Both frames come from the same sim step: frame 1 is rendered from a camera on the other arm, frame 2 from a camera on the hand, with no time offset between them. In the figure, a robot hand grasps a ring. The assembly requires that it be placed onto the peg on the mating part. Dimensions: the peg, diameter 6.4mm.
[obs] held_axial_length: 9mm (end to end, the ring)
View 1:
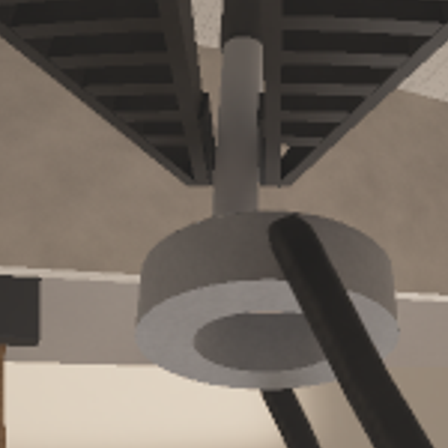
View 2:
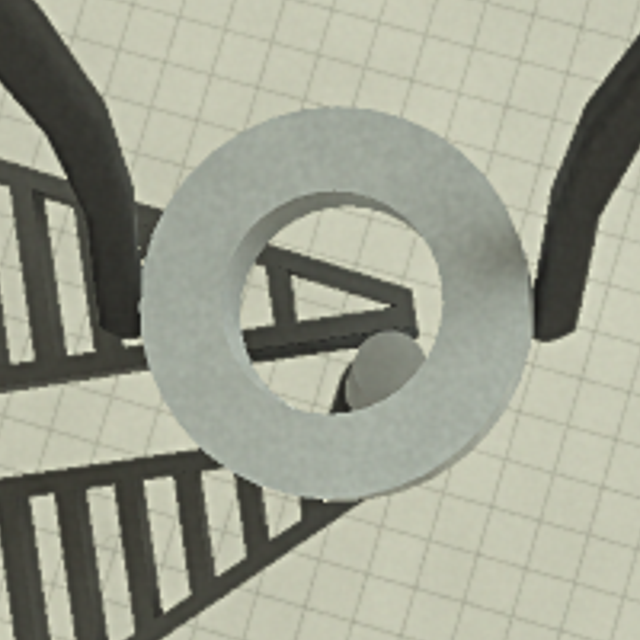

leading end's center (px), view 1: (266, 281)
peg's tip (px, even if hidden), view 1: (233, 244)
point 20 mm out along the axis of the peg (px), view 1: (227, 391)
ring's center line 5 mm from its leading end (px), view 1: (267, 317)
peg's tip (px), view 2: (390, 367)
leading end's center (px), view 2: (345, 313)
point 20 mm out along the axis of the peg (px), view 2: (401, 350)
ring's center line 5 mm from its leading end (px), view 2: (337, 307)
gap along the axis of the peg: 7 mm
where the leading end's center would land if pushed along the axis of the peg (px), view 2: (343, 320)
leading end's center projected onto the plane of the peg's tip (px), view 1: (268, 234)
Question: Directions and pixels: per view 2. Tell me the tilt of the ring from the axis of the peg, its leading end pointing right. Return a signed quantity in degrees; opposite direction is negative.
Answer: 9
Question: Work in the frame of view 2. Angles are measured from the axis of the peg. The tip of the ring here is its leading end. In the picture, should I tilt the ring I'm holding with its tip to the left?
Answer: Yes
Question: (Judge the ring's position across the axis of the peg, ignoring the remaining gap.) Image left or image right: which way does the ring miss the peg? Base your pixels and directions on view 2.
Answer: Image left
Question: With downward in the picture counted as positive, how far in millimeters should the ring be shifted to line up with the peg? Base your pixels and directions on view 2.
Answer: +4 mm
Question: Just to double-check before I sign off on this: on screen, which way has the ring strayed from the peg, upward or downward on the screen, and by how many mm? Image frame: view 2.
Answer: Upward, 4 mm
